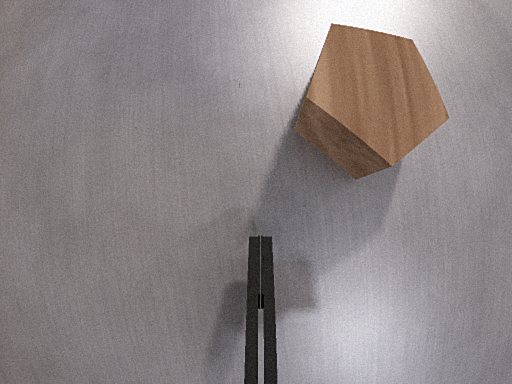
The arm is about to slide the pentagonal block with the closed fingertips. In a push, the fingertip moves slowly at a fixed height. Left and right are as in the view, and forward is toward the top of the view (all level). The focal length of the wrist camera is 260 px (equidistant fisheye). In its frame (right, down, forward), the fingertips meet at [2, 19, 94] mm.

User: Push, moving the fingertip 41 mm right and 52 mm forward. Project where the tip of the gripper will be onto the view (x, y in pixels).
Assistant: [359, 112]

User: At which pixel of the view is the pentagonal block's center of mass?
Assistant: [367, 101]

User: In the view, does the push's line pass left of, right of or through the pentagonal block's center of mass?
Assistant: Through it

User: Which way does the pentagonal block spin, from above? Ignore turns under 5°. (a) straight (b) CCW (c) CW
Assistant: a

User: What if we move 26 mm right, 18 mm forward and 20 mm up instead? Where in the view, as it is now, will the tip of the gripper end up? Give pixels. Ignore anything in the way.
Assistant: [345, 190]

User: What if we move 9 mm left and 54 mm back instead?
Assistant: [237, 370]

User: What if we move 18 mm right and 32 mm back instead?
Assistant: [306, 323]
